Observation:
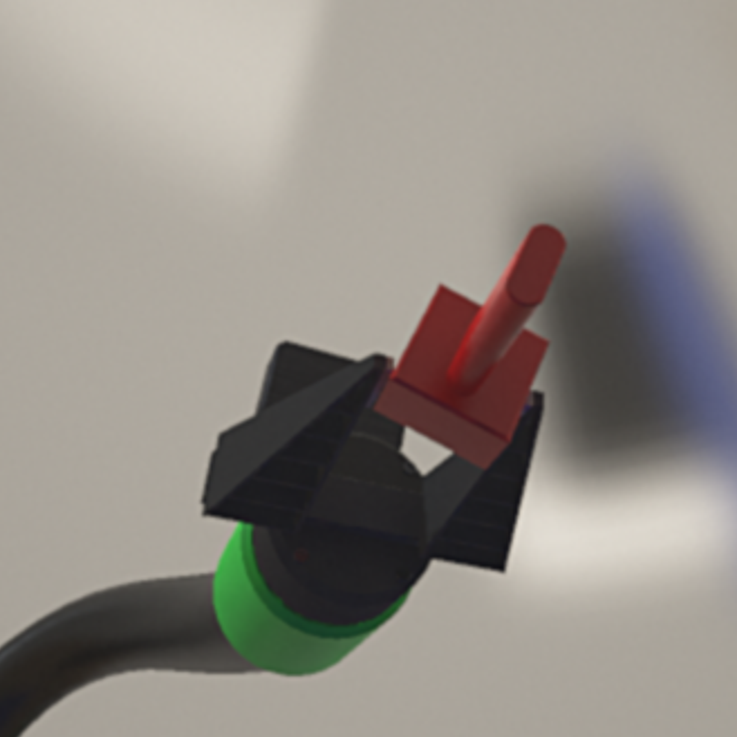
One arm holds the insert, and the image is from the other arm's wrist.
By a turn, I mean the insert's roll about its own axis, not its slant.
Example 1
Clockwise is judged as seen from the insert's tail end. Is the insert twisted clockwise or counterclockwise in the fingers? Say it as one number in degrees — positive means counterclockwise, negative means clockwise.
+20
